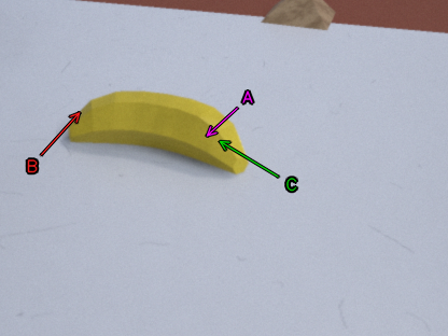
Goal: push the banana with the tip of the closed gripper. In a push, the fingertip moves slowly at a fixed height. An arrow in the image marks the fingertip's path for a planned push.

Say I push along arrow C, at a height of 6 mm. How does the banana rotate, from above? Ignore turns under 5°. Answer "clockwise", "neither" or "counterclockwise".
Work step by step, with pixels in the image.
The push goes from (278, 176) to (220, 141).
In the image, it goes mostly left.
The center of mass is at (159, 125). Projected to the push's height, it's at (159, 134).
The push's line passes above the center of mass.
Pushing left, above the center of mass, turns it counterclockwise.
Answer: counterclockwise
